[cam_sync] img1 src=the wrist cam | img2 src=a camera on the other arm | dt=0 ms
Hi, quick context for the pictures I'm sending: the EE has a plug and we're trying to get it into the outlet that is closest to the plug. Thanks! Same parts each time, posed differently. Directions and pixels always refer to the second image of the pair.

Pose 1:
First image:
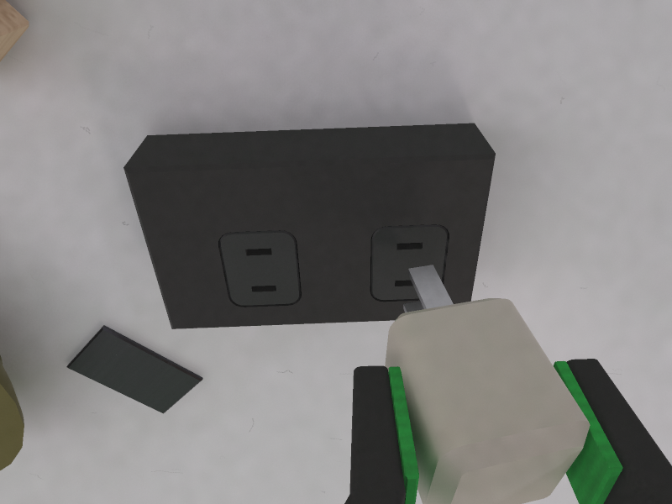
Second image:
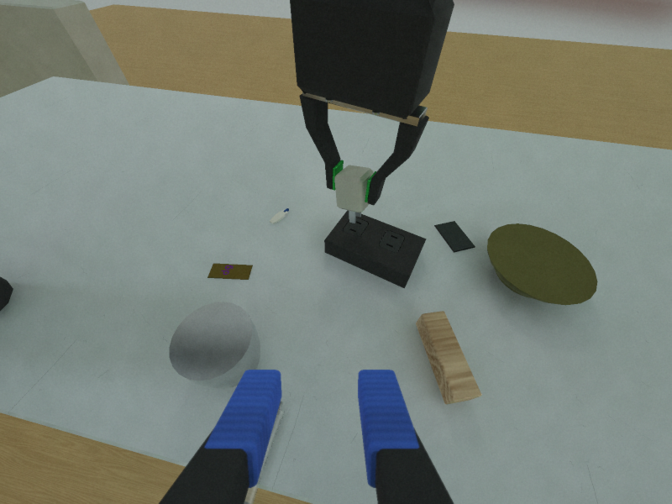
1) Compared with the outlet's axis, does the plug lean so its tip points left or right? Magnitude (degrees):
Right, 7.1 deg
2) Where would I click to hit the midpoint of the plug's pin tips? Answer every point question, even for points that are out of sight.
(355, 219)
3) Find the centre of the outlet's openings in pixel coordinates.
(355, 226)

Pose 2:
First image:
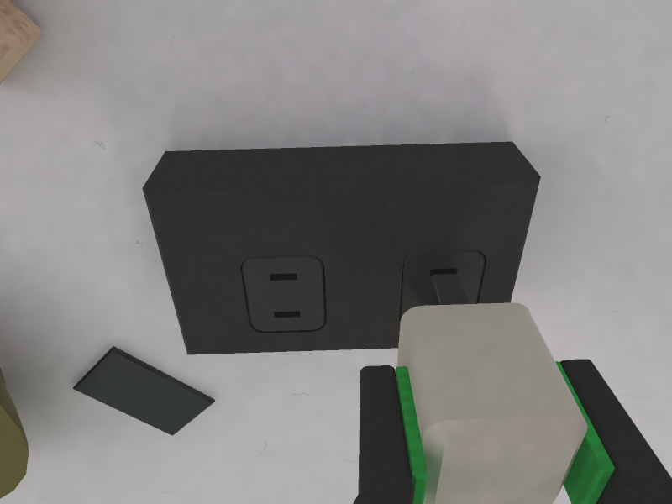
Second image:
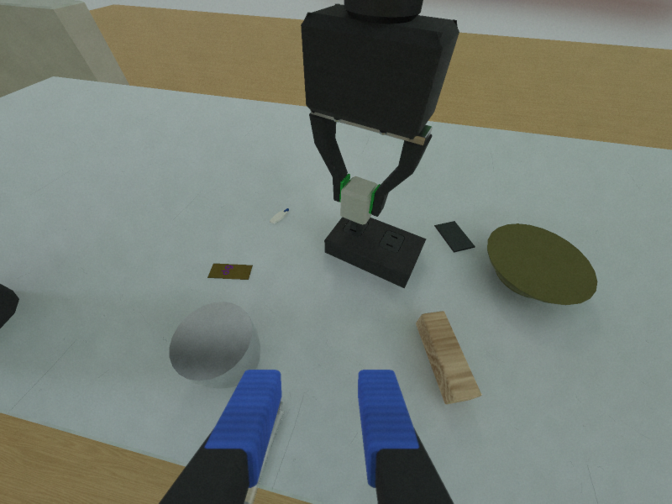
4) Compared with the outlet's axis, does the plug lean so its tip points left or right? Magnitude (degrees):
0.0 deg
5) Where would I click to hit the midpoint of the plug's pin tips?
(355, 225)
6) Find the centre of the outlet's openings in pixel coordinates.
(355, 226)
